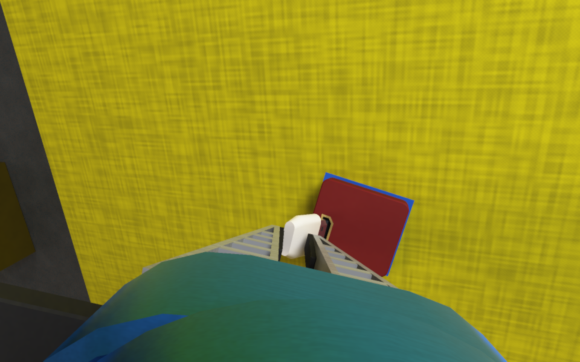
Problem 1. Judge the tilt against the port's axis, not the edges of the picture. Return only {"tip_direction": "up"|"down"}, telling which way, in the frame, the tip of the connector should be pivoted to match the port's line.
{"tip_direction": "up"}
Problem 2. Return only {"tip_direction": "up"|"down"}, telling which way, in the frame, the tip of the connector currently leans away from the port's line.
{"tip_direction": "down"}
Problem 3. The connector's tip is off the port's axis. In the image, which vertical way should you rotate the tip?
Up
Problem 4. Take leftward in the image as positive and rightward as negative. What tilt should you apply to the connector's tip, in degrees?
19.8°
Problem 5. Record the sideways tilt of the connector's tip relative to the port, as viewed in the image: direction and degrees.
Right, 19.8°
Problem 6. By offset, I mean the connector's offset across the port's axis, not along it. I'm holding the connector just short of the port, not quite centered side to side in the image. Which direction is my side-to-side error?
Leftward.
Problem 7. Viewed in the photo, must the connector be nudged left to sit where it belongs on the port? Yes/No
No
